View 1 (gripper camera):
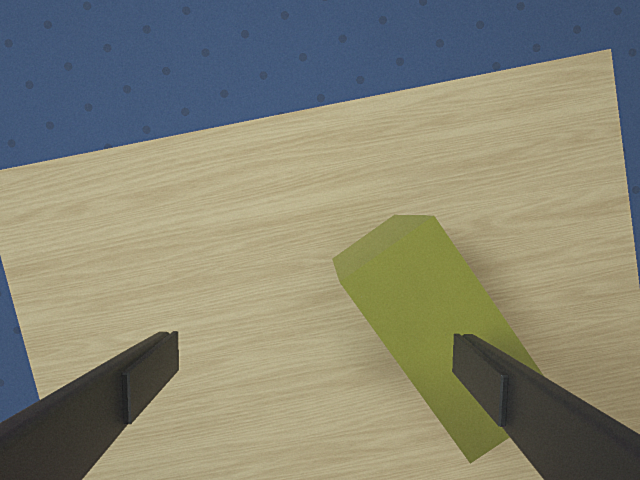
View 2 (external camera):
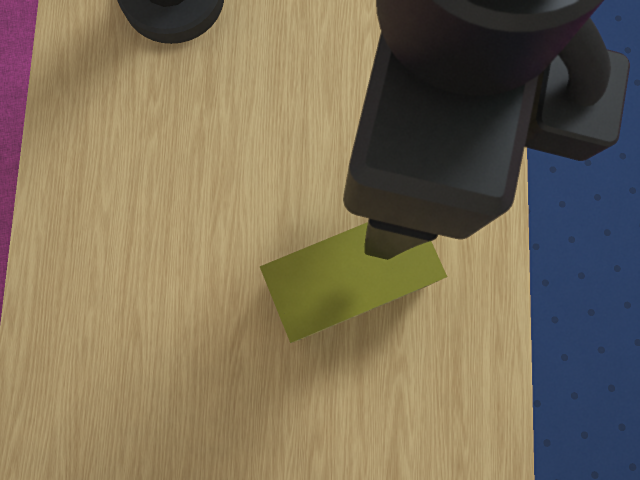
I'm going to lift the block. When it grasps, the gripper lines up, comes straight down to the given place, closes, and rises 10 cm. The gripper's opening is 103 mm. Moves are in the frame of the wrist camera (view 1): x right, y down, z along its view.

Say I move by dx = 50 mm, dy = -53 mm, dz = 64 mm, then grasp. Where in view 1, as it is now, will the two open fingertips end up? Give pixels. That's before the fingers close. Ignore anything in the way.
(315, 219) and (496, 221)

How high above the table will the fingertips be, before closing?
52 mm

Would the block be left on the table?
Yes

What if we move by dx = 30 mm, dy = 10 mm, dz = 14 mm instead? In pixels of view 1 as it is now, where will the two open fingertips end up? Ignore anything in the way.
(266, 363) and (511, 364)

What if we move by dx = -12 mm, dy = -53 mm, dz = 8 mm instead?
(157, 212) and (414, 214)

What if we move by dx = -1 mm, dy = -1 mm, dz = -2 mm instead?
(175, 350) and (452, 352)
